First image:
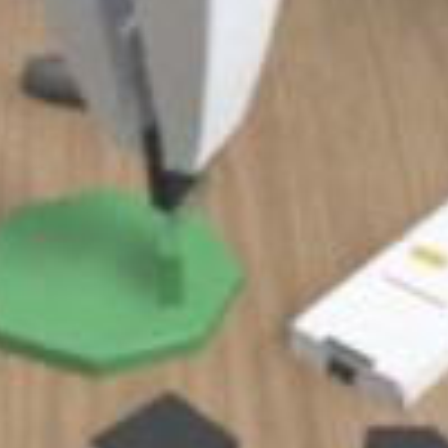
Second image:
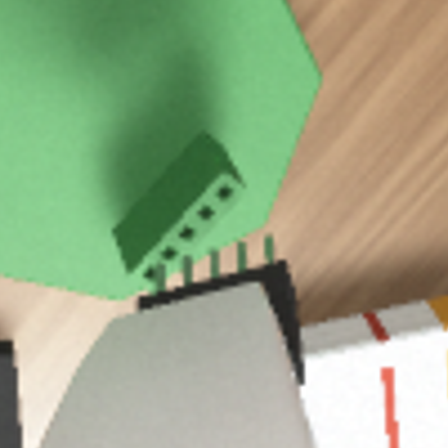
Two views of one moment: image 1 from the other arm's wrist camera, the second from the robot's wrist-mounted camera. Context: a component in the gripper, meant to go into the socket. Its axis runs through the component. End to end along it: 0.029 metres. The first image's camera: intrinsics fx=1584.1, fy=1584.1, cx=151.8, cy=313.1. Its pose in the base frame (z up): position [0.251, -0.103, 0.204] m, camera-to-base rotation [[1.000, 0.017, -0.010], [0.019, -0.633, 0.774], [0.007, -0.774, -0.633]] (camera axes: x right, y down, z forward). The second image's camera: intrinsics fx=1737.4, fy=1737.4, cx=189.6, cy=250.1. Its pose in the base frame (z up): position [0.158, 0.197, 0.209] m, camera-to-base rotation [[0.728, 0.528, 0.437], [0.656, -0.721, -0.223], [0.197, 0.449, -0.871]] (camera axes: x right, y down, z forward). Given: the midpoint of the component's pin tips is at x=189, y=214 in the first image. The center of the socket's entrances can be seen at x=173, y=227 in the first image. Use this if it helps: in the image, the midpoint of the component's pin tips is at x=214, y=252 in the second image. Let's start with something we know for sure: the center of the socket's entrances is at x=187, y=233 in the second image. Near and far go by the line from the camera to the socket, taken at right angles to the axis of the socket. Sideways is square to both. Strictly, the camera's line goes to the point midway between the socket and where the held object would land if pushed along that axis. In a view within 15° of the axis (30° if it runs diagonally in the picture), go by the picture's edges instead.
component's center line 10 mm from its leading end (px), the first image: x=185, y=178
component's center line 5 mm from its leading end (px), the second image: x=215, y=273
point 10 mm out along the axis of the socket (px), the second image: x=204, y=270
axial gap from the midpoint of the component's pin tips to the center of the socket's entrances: 2.6 mm
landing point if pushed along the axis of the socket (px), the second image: x=210, y=242
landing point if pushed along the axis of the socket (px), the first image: x=189, y=225
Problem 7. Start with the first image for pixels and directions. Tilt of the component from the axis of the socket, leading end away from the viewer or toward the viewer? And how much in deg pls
away, 11°
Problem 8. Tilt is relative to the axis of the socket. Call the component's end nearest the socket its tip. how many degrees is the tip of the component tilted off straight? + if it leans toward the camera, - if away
-11°
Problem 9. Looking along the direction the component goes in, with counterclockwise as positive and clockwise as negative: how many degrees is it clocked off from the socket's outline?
-31°
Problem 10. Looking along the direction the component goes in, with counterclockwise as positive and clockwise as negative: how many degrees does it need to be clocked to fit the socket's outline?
31°
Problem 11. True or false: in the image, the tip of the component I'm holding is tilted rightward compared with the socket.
True
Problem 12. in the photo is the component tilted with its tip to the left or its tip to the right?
right
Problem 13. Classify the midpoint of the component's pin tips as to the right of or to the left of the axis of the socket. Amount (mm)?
right, 3.2 mm
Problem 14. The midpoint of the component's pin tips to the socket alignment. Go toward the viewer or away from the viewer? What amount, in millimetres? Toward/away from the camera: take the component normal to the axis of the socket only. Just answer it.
toward, 0.8 mm
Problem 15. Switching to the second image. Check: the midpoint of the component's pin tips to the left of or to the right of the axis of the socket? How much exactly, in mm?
right, 2.1 mm
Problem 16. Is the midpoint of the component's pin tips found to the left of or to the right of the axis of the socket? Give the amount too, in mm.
right, 2.1 mm
